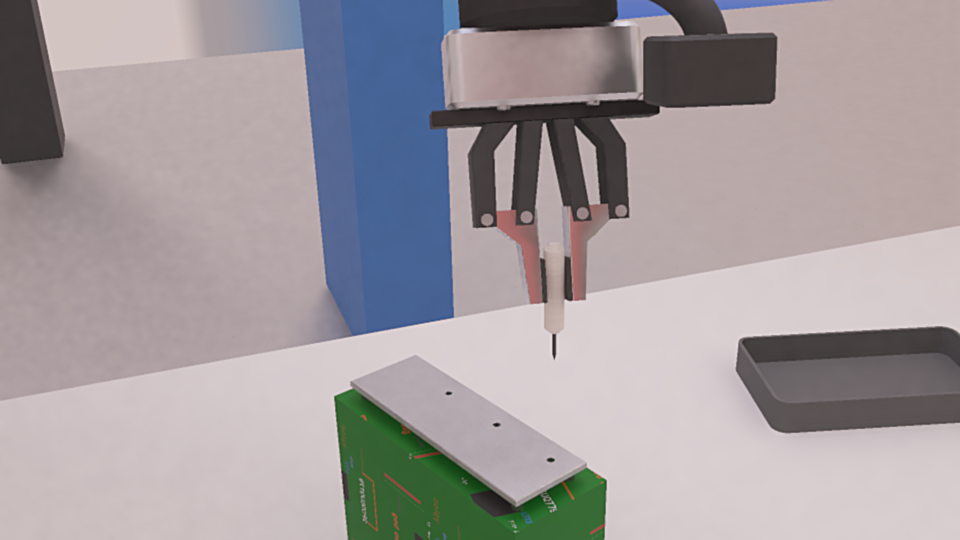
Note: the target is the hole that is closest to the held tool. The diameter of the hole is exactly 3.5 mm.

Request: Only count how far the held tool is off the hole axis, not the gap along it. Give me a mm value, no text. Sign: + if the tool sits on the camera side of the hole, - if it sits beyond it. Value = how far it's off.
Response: 1

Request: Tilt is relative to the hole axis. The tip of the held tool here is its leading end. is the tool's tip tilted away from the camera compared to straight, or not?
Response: no

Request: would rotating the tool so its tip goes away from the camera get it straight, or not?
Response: yes

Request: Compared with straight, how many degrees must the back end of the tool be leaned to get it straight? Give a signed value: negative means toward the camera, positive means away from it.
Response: -2°

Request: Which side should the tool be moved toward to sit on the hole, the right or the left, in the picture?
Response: left

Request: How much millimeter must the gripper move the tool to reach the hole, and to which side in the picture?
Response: 1 mm to the left
